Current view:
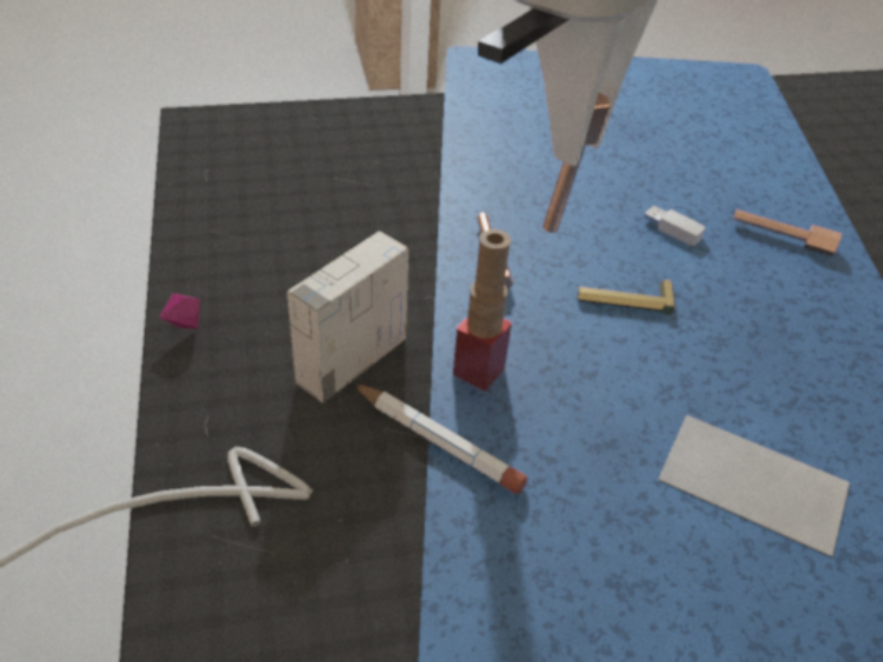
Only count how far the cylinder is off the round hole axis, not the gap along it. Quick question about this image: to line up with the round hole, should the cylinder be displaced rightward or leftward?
It should be displaced leftward.
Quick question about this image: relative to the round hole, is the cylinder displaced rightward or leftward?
It's displaced rightward.
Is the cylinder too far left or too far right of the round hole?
right
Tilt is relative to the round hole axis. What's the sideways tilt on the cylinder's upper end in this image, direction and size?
Right, 7°
